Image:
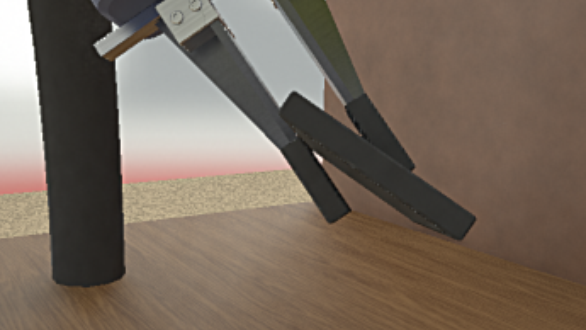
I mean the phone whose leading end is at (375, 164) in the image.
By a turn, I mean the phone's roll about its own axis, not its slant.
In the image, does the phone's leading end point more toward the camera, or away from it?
toward
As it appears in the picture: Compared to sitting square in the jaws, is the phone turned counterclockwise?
yes
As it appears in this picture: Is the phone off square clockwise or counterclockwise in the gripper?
counterclockwise
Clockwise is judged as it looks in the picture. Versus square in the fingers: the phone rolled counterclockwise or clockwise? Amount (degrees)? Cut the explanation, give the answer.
counterclockwise, 21°
